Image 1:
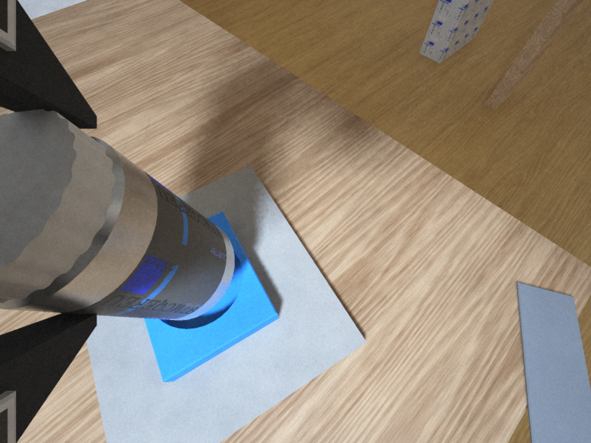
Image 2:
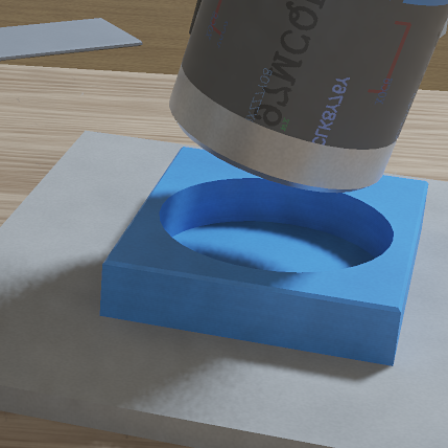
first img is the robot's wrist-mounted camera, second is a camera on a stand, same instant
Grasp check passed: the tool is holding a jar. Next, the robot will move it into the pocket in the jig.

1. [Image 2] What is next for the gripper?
Tilt the jar's top 14° to the left, pivoting on its lower end. Move the jar 3 mm to the right and 2 mm nearer to the camera. Then push it straight in.
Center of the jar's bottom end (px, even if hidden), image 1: x=189, y=268
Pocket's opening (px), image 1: x=195, y=279
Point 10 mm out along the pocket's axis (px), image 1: x=190, y=274
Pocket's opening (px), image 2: x=275, y=221
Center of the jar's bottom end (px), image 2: x=273, y=141
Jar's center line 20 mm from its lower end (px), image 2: x=301, y=67
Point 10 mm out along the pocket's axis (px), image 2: x=279, y=184
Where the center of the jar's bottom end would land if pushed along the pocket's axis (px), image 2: x=265, y=217
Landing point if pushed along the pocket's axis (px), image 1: x=200, y=279
